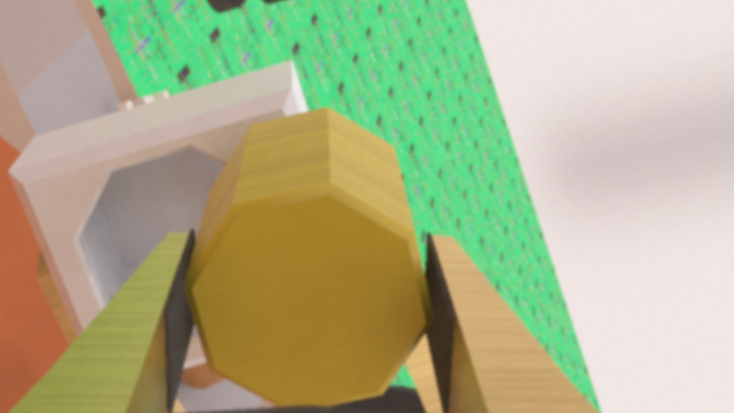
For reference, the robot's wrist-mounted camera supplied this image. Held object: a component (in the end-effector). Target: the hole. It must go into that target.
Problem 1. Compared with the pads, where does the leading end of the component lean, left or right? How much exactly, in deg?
0°
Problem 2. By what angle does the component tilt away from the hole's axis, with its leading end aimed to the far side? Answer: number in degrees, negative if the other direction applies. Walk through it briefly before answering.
Leading end at (311, 201)
30 mm back along its center line: (310, 268)
If it were straight, that would be at (314, 272)
The difference has a component of 4.1 px to the near side
At about 6.42 px/mm, that's 4.1 / 6.42 = 0.6 mm
Its rear end leans asin(0.6 / 30) = 1° that way, so its leading end points to the far side
So: 1
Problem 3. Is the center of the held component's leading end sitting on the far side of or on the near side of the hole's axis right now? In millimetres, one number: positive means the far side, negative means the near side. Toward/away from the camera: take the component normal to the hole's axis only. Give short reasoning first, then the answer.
Leading end at (311, 201), hole at (183, 249)
Gap along the axis ≈ 1.8 mm
Pushed straight in, it lands at (311, 198)
Its miss has a component of 64.1 px to the near side
Scale that way ≈ 5.44 px/mm
Offset = 64.1 / 5.44 = 11.8 mm
So: -11.8
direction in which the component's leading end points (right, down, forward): [-0.01, -0.32, 0.95]
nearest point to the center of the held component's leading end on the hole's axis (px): (182, 253)
